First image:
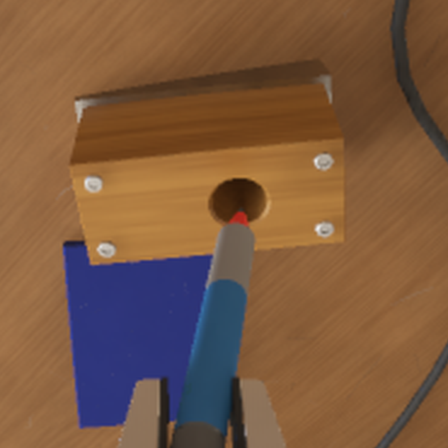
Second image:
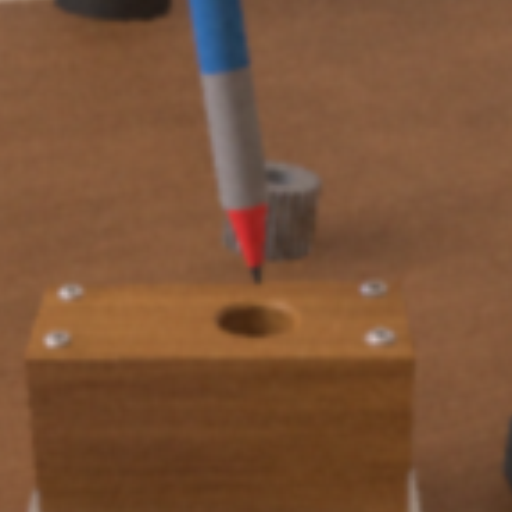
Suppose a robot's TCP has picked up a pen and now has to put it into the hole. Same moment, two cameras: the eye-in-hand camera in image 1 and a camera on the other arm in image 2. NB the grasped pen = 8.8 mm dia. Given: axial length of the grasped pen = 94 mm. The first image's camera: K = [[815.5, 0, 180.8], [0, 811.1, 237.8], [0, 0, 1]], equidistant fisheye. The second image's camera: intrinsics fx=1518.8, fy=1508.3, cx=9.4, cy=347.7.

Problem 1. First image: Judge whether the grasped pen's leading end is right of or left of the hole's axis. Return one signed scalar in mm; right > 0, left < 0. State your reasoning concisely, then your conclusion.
Leading end at (241, 209), hole at (239, 203)
Gap along the axis ≈ 6.1 mm
Pushed straight in, it lands at (240, 196)
Its miss has a component of 1.4 px right
Scale that way ≈ 3.89 px/mm
Offset = 1.4 / 3.89 = 0.4 mm
So: 0.4
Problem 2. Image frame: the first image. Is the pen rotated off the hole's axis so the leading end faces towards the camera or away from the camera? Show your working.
If it were straight, the pen would be seen about 33° from end-on
It's seen about 27° from end-on
Its back end leans 33 - 27 = 6° towards the camera, so its leading end points away from the camera
So: away
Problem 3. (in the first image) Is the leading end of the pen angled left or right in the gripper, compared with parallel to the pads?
right
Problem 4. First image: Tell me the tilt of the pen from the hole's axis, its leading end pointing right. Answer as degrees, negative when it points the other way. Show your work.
Leading end at (241, 209)
50 mm back along its center line: (221, 322)
If it were straight, that would be at (256, 343)
The difference has a component of 32.6 px left
At about 5.03 px/mm, that's 32.6 / 5.03 = 6.5 mm
Its back end leans asin(6.5 / 50) = 7° that way, so its leading end points right
So: 7
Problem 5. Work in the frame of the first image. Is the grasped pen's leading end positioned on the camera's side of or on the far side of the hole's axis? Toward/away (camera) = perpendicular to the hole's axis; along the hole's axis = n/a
camera's side
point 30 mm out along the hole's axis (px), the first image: (247, 273)
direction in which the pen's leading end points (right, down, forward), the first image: [0.14, -0.48, 0.87]
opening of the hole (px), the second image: (256, 318)
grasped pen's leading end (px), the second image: (258, 283)
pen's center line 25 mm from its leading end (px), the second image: (238, 154)
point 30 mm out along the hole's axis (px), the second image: (255, 167)
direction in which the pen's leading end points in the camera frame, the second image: [0.19, 0.93, 0.31]
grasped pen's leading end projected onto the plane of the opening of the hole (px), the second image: (258, 313)
